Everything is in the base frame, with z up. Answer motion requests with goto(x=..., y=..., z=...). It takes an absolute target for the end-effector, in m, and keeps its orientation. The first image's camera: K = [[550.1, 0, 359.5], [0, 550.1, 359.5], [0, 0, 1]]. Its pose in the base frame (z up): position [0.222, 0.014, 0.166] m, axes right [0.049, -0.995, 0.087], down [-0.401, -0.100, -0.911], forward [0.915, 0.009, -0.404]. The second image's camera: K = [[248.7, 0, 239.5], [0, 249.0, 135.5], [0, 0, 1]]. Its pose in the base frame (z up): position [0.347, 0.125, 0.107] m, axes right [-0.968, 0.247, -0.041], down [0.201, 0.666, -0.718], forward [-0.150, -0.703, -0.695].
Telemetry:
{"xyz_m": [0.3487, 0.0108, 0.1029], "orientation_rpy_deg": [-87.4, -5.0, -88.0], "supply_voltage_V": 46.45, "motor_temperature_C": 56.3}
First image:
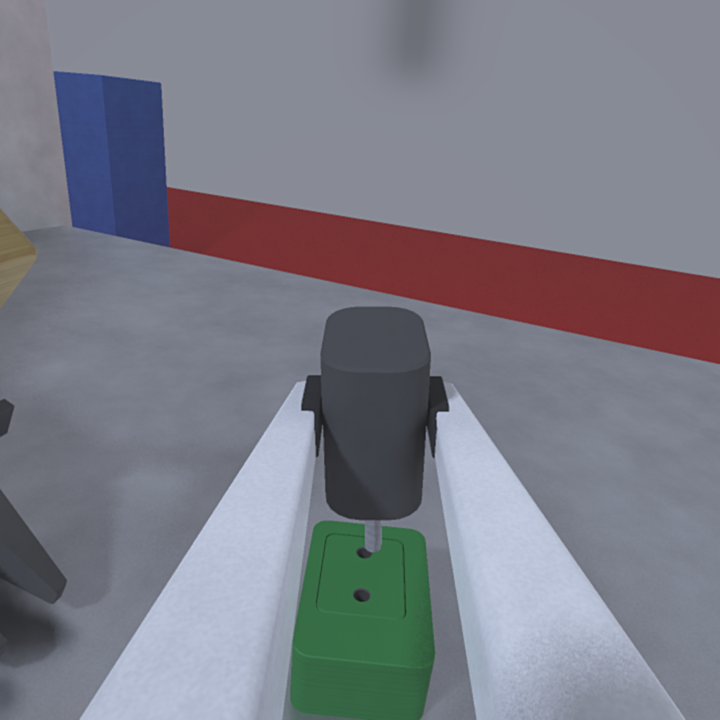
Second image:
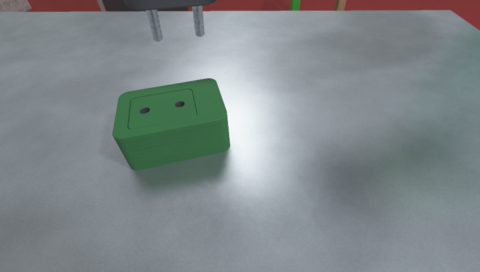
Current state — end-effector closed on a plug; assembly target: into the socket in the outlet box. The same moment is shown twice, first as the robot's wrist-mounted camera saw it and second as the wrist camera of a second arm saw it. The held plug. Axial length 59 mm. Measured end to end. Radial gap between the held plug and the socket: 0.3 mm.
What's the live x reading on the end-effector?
0.3487

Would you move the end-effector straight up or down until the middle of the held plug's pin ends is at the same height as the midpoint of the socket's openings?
goto(x=0.3487, y=0.0108, z=0.0668)

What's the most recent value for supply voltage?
46.45 V
